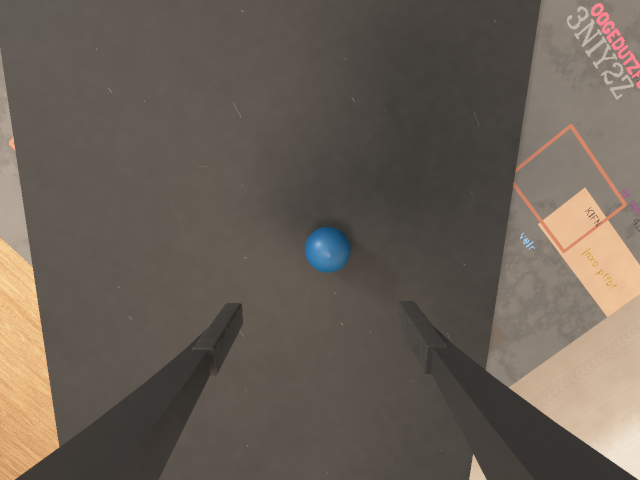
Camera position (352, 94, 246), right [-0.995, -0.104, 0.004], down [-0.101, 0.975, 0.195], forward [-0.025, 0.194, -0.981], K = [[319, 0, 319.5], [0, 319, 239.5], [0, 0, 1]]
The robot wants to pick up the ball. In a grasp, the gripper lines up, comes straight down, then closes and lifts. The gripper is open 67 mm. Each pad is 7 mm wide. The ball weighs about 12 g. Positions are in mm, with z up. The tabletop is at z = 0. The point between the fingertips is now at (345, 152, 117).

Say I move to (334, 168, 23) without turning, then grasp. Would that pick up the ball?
No.

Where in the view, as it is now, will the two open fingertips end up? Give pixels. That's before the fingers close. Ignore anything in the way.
(286, 281) and (377, 280)

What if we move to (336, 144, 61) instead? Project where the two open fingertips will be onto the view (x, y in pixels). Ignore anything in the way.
(280, 264) and (392, 263)
